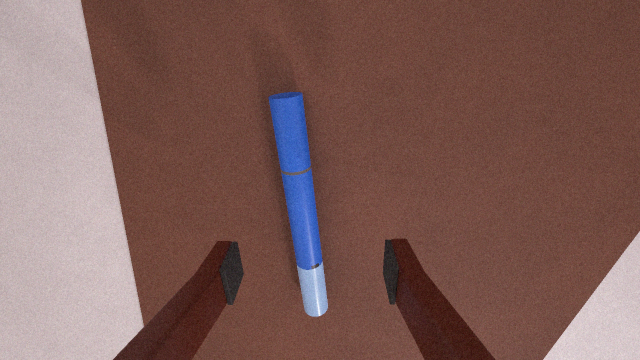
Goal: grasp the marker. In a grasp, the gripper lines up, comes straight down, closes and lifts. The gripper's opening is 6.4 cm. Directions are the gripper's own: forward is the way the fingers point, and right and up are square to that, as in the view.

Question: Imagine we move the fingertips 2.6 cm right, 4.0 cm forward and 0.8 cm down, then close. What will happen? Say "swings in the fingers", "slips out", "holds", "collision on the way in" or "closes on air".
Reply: collision on the way in

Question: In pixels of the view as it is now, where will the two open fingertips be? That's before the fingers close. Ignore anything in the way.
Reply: [305, 221] and [416, 220]

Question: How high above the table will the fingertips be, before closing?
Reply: 0.6 cm

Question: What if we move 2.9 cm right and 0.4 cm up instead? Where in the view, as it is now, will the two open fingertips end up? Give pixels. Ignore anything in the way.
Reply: [304, 249] and [451, 248]

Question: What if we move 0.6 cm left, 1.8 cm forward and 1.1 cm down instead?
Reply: [242, 250] and [365, 248]
